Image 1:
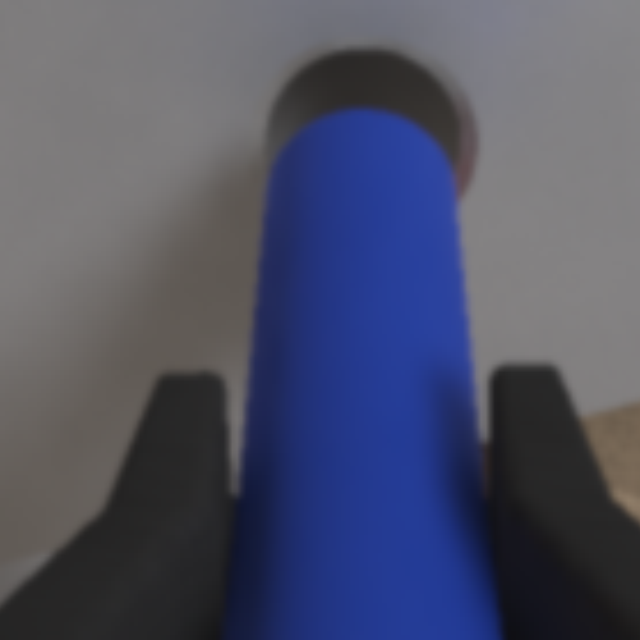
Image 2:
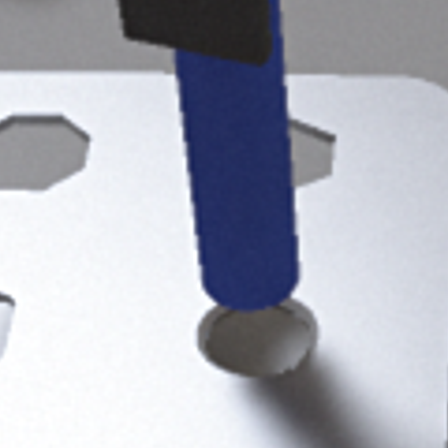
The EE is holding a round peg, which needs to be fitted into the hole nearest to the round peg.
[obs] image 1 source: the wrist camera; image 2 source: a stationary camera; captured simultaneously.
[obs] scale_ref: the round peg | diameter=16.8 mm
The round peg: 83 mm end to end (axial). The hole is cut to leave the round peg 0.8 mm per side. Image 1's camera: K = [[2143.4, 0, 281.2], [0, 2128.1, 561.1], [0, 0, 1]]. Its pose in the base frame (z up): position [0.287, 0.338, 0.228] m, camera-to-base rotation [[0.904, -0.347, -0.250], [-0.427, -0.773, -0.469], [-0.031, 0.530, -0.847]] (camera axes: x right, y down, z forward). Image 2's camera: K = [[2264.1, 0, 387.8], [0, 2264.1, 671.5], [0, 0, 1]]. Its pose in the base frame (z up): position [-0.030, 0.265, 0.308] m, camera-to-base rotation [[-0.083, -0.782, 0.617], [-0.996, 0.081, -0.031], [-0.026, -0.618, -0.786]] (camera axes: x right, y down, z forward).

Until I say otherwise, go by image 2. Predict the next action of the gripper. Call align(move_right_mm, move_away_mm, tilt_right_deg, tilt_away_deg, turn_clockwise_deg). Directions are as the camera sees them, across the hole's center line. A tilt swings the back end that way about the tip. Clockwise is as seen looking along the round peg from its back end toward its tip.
align(0.2, 0.2, 0, 0, 0)
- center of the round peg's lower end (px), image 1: (360, 200)
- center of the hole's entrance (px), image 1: (363, 147)
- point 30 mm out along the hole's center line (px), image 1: (363, 281)
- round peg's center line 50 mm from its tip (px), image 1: (360, 483)
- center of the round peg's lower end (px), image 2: (250, 276)
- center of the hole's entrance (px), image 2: (257, 333)
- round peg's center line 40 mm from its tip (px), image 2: (231, 80)
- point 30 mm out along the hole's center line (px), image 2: (243, 197)
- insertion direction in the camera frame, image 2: [0.03, 0.62, 0.79]
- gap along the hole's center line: 13 mm
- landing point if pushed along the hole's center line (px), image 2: (256, 334)
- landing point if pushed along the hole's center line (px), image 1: (360, 146)
